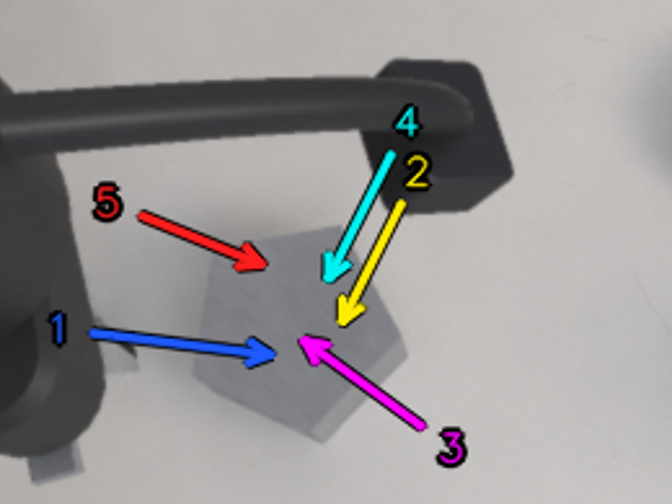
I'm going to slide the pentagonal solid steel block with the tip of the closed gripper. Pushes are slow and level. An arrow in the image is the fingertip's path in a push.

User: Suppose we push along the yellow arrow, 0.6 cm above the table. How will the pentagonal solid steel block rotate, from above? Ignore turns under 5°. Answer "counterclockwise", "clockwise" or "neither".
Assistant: clockwise
